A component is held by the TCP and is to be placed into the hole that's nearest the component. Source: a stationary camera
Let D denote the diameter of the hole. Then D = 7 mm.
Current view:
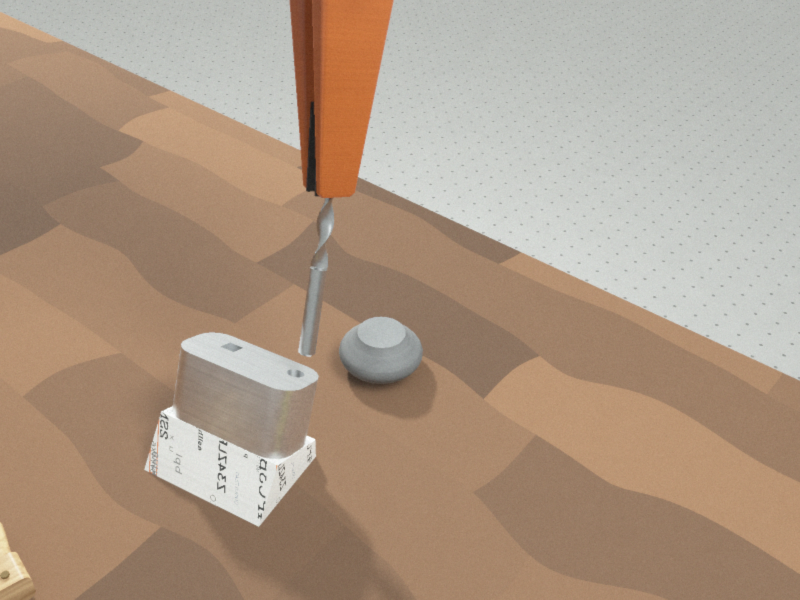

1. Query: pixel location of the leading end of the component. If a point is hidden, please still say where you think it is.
(306, 354)
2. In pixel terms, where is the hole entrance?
(295, 373)
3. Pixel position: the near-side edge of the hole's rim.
(294, 377)
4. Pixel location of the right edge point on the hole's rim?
(304, 374)
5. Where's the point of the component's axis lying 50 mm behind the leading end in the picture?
(324, 226)
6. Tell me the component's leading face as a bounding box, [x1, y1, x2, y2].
[299, 351, 313, 356]
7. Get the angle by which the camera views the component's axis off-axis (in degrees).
71 degrees
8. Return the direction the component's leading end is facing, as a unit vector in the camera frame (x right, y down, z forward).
[-0.16, 0.96, 0.24]
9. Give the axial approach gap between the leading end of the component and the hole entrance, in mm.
9 mm
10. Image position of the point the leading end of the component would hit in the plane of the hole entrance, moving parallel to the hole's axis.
(302, 375)
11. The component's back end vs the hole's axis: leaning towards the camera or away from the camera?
away
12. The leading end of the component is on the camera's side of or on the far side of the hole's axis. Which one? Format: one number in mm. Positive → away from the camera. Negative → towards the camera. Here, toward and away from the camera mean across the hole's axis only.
-1
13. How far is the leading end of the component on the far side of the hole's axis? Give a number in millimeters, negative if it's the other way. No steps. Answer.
-1
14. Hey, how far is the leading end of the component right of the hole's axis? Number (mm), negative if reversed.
3
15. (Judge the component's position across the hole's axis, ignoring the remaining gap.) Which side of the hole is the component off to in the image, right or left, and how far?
Right, 3 mm
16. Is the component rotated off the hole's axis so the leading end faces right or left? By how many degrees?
right, 2 degrees
